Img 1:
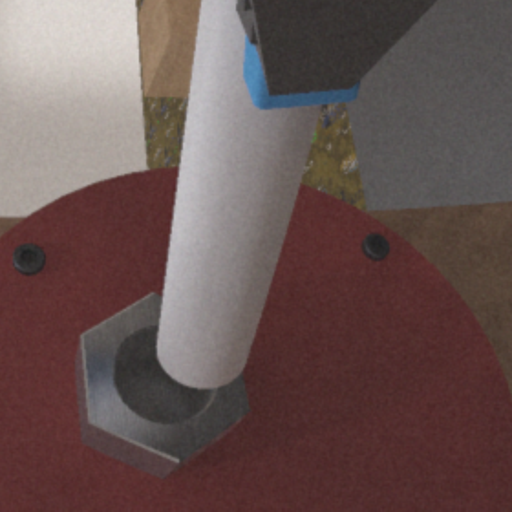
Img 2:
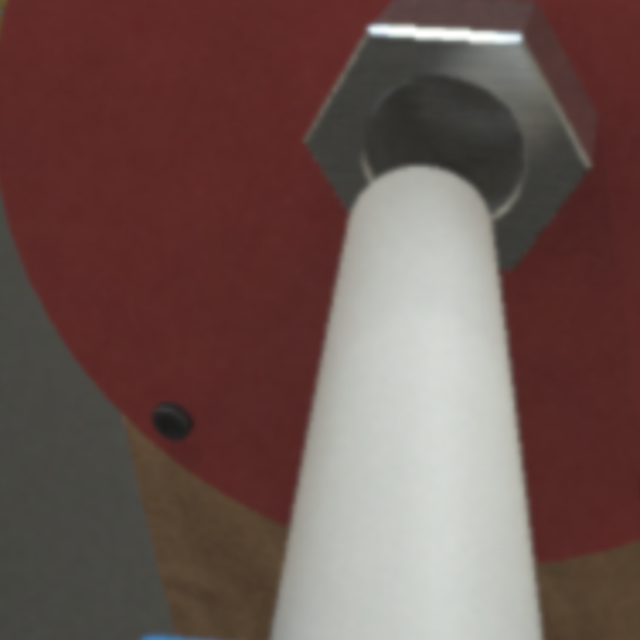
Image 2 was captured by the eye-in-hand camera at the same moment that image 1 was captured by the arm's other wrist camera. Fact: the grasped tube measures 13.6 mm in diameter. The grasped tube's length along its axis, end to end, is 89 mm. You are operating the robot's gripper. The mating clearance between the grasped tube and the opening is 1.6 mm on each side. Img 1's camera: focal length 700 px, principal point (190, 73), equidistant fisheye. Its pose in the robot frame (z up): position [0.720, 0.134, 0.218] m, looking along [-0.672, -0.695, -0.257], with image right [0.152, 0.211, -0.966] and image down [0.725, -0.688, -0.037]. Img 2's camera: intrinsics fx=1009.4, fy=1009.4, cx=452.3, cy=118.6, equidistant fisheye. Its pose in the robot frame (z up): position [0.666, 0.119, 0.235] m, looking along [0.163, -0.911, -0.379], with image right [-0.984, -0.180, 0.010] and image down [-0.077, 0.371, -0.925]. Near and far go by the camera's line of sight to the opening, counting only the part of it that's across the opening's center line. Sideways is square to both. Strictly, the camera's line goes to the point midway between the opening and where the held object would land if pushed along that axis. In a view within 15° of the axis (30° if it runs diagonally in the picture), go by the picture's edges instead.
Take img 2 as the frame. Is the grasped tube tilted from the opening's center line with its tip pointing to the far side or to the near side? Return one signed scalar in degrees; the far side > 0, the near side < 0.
8
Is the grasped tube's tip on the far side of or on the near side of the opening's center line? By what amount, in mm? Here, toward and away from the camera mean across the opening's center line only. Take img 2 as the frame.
Far side, 3.4 mm
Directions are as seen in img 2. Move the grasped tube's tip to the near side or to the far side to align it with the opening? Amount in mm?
Near side, 3.4 mm
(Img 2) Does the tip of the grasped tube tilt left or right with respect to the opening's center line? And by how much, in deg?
Left, 9°
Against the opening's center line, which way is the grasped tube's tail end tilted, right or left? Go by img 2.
Right
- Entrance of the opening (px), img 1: (166, 373)
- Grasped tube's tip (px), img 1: (202, 349)
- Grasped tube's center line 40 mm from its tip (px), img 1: (244, 152)
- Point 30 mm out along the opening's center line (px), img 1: (209, 293)
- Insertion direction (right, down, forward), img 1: [-0.21, 0.69, 0.69]
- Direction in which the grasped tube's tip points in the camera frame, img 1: [-0.10, 0.82, 0.57]
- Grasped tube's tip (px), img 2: (420, 234)
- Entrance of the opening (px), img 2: (442, 155)
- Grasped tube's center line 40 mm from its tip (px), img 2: (411, 508)
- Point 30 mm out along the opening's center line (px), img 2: (368, 313)
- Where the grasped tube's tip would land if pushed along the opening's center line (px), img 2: (441, 186)
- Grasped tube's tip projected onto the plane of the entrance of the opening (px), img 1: (187, 372)
